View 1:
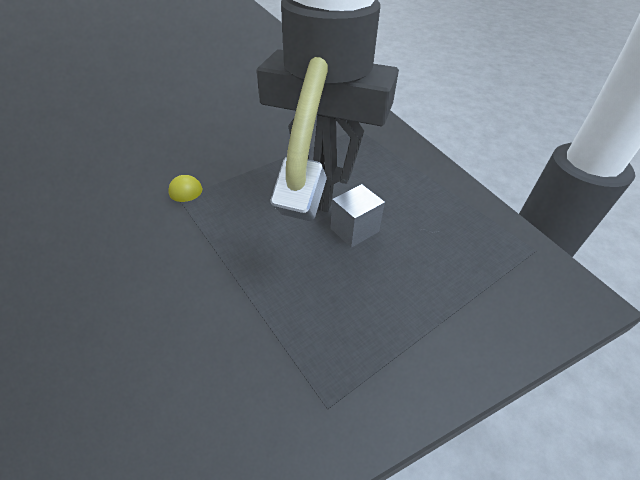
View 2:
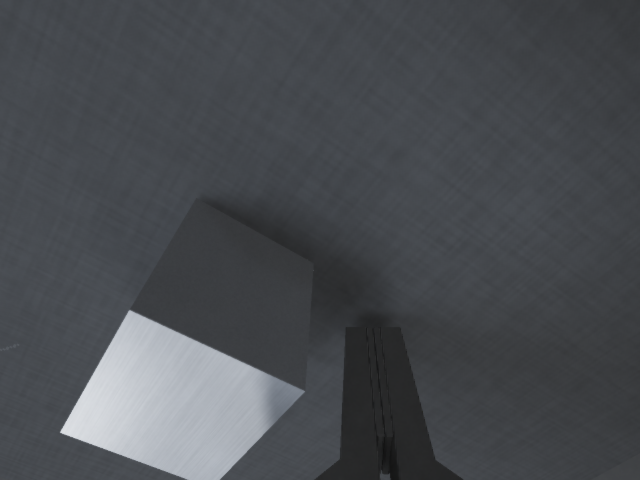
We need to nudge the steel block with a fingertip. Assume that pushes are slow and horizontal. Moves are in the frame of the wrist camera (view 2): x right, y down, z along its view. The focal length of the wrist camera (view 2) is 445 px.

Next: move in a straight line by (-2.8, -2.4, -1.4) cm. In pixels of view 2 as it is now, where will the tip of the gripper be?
(260, 261)

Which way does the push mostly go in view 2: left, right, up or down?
left

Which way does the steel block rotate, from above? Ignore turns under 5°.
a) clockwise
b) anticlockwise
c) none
b

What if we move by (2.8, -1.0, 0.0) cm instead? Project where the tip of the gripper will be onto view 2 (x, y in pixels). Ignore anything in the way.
(474, 310)

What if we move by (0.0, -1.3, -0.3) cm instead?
(373, 301)

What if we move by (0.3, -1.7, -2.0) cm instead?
(395, 293)
